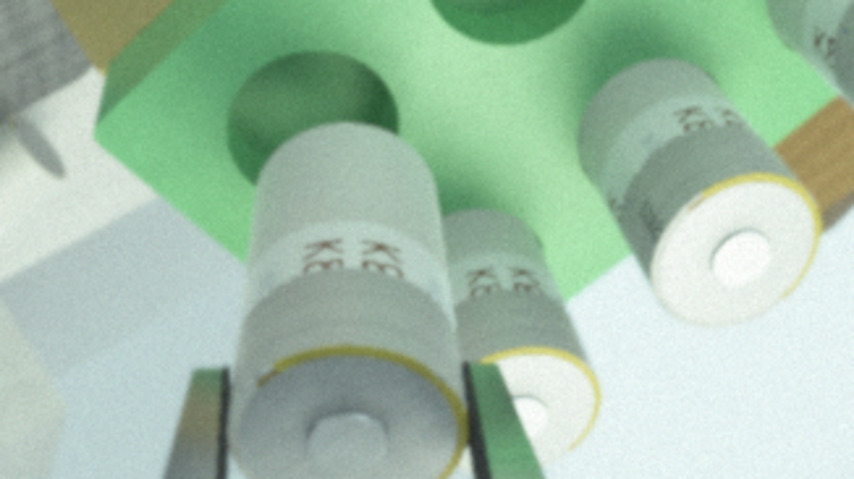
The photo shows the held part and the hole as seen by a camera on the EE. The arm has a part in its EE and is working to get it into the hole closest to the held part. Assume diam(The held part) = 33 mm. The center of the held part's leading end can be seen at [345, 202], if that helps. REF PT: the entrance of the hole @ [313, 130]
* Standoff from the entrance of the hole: 1.85 cm
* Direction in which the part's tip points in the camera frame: [-0.01, -0.54, 0.84]
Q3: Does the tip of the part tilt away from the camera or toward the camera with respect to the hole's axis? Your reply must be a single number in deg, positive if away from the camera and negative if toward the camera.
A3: 1.2
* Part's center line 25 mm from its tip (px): [346, 283]
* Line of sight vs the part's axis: 31.8 degrees
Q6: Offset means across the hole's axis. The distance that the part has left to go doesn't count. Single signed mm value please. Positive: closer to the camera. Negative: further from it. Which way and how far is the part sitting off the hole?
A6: -5.9
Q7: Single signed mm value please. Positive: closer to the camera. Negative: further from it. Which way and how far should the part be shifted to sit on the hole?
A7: 5.9
